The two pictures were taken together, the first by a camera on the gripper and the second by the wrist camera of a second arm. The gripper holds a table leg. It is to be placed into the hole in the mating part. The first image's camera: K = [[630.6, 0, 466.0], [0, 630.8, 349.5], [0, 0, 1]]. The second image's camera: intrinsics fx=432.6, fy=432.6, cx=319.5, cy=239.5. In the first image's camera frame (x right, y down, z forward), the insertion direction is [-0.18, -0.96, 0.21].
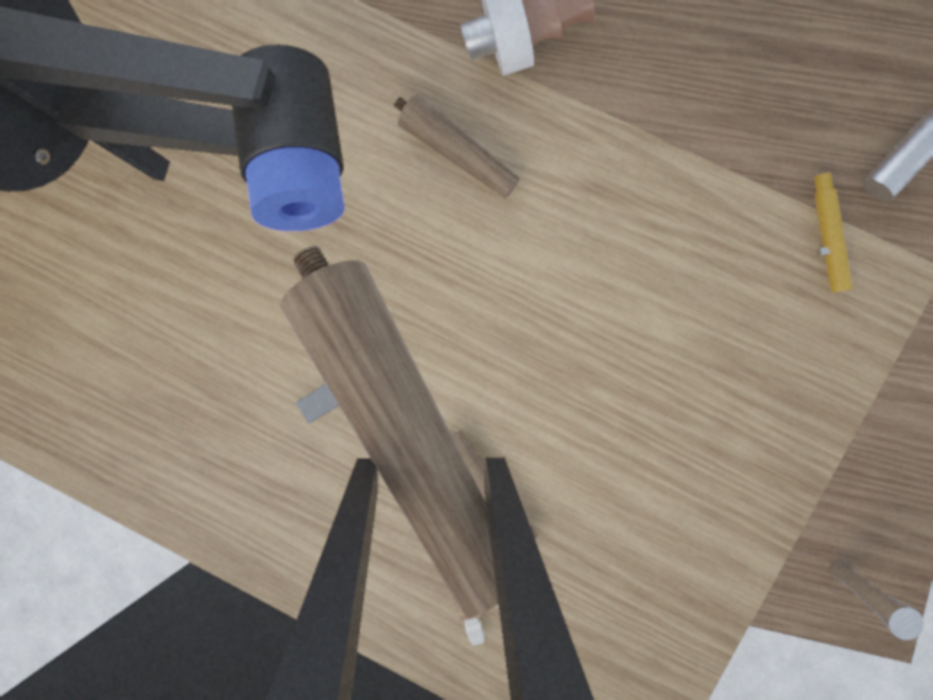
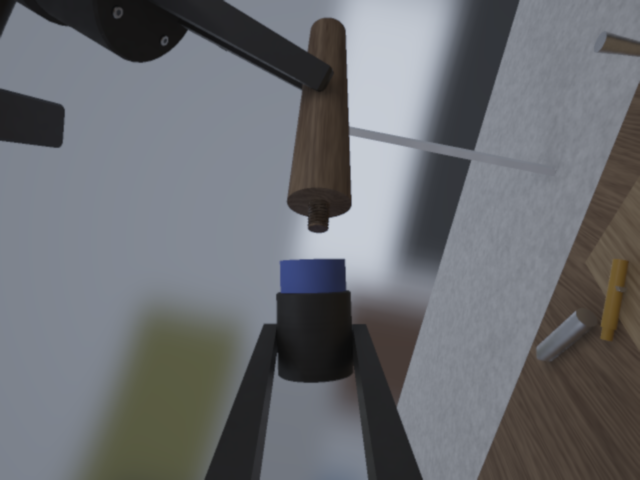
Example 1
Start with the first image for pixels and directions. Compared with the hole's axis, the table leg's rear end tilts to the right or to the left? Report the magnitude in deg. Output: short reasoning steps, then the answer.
Tip at [306, 254]
50 mm back along its center line: [399, 424]
If it were straight, that would be at [333, 448]
The difference has a component of 68.8 px to the right
At about 4.2 px/mm, that's 68.8 / 4.2 = 16.4 mm
Its rear end leans asin(16.4 / 50) = 19° that way, so its tip points to the left
Answer: Right, 19°

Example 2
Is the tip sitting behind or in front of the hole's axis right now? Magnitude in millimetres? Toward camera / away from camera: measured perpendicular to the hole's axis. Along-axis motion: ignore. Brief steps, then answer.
The first image: tip at [306, 254], hole at [298, 211]
The second image: tip at [317, 229], hole at [312, 259]
Let g be the gap along the axis, d the offset away from the first image's camera, and s the offset to the right in the first image
s ≈ 0.4 mm
In the first image it looks 10.7 mm out along the axis: 0.9 g + 0.44 d = 10.7
In the second image it looks 2.2 mm across the axis (right is positive): 0.93 d + 0.37 s = 2.2
Solving: g = 10.8 mm, d = 2.2 mm
Answer: Behind, 2.2 mm
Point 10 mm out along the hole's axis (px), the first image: [303, 247]
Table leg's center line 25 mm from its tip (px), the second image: [321, 169]
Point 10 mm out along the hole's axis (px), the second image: [311, 231]
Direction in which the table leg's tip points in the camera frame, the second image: [-0.04, 0.92, -0.39]
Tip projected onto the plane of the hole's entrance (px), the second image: [318, 259]
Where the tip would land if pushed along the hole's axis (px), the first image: [300, 215]

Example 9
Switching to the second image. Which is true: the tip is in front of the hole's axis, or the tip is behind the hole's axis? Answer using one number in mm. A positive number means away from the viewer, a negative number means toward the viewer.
-0.5

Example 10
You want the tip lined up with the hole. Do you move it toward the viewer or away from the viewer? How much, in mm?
Away, 0.5 mm
